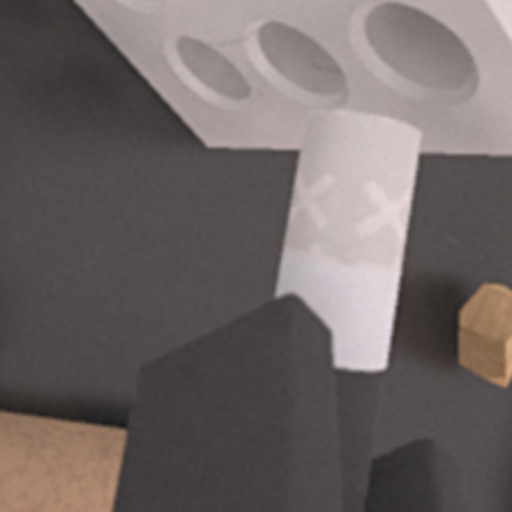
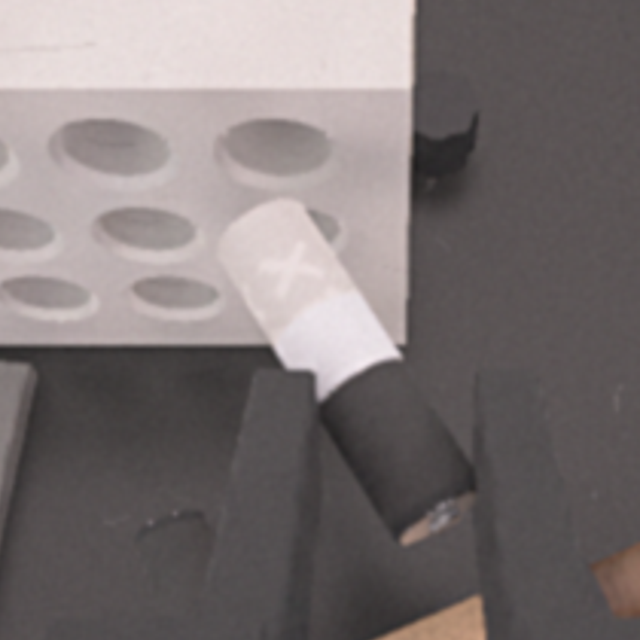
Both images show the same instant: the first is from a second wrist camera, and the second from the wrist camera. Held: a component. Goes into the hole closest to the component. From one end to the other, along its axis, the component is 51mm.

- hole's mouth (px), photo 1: [411, 55]
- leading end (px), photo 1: [364, 121]
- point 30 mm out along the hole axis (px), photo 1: [294, 229]
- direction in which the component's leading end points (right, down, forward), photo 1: [0.17, -0.97, 0.15]
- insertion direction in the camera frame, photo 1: [0.53, -0.71, 0.47]
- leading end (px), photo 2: [259, 230]
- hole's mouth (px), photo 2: [277, 156]
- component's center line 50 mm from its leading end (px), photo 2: [442, 517]
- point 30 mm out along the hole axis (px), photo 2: [269, 336]
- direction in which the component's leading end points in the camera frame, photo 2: [-0.52, -0.81, 0.28]
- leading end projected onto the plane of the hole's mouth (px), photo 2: [263, 148]
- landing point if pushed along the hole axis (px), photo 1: [416, 44]

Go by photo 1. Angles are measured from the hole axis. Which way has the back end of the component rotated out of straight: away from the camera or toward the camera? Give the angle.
Away from the camera, 21°

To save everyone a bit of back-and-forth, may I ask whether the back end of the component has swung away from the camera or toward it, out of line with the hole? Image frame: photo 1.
Away

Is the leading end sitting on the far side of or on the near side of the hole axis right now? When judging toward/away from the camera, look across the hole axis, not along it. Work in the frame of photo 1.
near side

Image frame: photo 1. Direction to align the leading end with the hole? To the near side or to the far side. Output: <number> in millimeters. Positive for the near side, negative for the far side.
-3

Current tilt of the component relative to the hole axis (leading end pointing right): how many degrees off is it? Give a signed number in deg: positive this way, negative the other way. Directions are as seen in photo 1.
-24

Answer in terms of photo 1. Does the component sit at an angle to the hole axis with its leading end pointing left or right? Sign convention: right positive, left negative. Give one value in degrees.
-24
